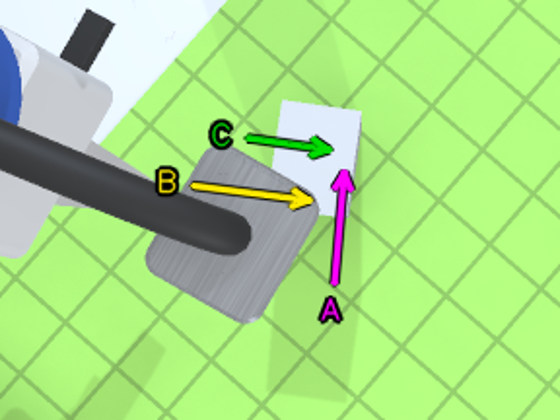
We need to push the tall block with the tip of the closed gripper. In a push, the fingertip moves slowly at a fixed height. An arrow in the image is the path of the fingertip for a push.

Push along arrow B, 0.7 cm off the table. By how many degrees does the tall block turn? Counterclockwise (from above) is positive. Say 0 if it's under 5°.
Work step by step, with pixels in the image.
The push goes from [193, 185] to [308, 200].
In the image, it goes mostly right.
The center of mass is at [318, 164]. Projected to the push's height, it's at [321, 167].
The push's line passes below the center of mass.
Pushing right, below the center of mass, turns it counterclockwise.
Answer: 22
